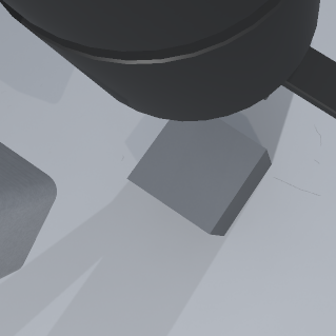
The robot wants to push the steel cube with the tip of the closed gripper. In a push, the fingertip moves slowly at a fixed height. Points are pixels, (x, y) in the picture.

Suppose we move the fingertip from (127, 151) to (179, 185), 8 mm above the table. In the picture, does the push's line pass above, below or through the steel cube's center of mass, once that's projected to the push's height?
Below it

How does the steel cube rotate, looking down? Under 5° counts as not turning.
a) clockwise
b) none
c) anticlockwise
c
